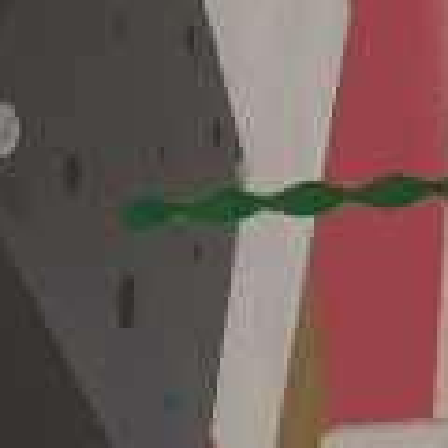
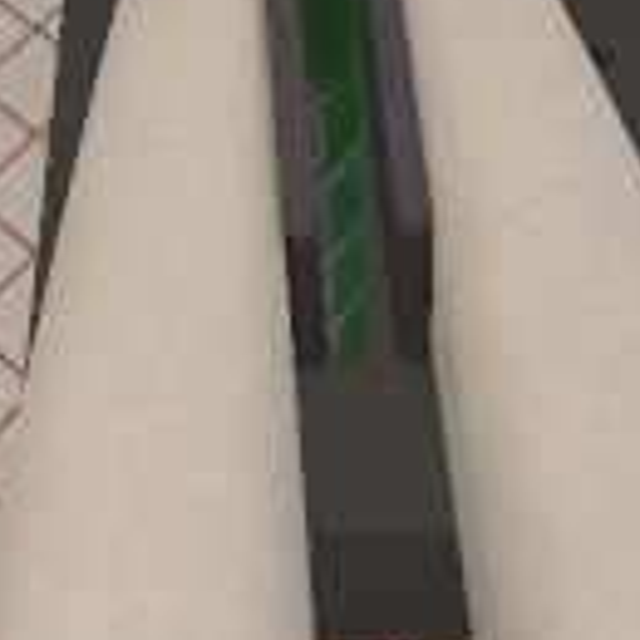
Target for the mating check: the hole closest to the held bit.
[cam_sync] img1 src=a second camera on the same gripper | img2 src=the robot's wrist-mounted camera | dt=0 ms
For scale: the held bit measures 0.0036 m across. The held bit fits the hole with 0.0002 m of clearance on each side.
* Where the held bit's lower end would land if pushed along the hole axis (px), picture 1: (59, 220)
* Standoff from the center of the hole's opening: 7.3 mm
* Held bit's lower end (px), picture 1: (128, 214)
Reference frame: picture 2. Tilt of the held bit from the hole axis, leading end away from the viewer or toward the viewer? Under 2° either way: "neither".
Away
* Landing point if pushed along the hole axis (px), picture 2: (339, 400)
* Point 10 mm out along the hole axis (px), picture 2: (332, 252)
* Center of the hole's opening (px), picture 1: (72, 174)
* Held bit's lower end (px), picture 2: (342, 348)
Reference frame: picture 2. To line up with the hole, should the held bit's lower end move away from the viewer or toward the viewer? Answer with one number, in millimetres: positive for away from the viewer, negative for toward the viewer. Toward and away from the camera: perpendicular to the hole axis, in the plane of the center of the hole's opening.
5.7
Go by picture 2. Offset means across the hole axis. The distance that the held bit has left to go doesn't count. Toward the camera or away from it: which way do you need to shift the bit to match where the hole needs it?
Away
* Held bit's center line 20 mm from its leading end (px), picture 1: (310, 198)
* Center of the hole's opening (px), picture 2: (328, 324)
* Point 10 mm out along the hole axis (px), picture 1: (161, 166)
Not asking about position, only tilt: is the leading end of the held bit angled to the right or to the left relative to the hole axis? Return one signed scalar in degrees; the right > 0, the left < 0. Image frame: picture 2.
3.2
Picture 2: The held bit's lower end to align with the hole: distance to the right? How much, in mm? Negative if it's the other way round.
-1.2
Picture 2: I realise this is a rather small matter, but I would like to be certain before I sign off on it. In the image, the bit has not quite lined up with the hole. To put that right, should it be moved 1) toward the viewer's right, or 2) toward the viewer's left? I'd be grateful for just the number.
2
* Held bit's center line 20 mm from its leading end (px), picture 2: (336, 201)
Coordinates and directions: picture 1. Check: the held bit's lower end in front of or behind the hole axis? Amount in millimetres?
In front, 3.3 mm
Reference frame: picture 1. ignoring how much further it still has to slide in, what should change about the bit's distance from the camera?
make it farther
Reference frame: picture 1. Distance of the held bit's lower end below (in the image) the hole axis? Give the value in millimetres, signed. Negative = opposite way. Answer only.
4.8
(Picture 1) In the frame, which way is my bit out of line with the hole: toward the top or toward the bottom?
bottom
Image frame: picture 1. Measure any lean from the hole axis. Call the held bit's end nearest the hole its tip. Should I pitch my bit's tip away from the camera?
No.
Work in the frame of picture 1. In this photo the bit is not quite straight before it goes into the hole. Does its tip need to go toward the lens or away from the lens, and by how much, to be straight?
Toward the lens, 4.7°
